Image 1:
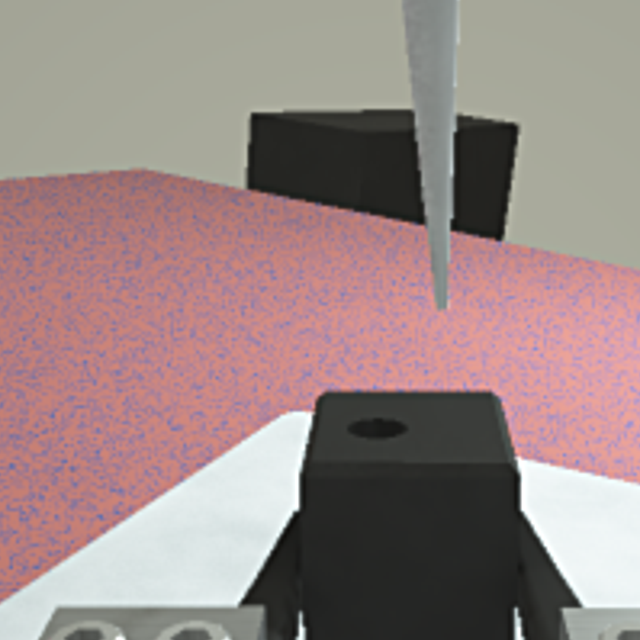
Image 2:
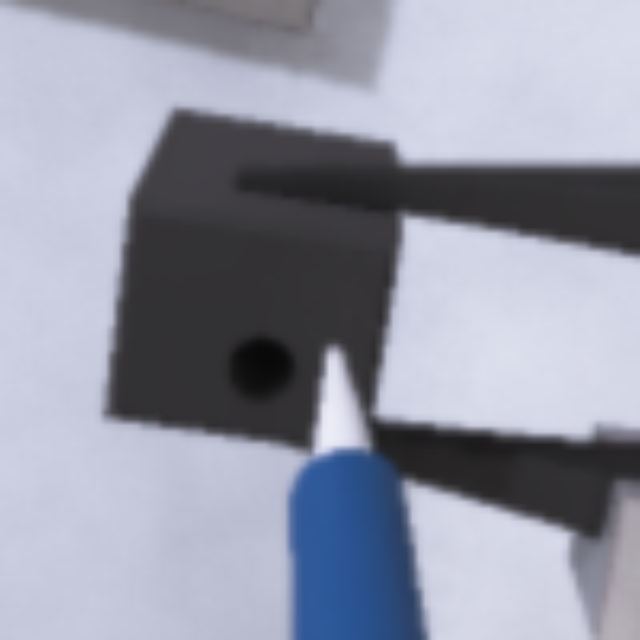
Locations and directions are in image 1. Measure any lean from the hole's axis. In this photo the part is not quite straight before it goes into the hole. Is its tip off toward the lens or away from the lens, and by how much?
Away from the lens, 3.0°
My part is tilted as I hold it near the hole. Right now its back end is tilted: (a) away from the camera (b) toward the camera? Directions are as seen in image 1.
b
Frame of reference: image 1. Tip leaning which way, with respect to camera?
Away from the camera.
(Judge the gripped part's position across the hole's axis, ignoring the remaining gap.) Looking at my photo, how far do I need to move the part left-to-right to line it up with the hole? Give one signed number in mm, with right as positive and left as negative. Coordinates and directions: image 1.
-6.9 mm
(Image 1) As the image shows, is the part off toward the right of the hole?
Yes
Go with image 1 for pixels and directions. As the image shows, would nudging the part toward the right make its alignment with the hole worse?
Yes
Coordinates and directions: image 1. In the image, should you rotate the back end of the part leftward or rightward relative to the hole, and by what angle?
Rightward, 2.8°
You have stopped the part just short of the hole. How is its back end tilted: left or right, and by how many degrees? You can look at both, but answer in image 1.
Left, 2.8°
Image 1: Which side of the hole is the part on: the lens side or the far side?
the lens side
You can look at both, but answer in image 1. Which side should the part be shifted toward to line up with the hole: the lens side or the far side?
the far side
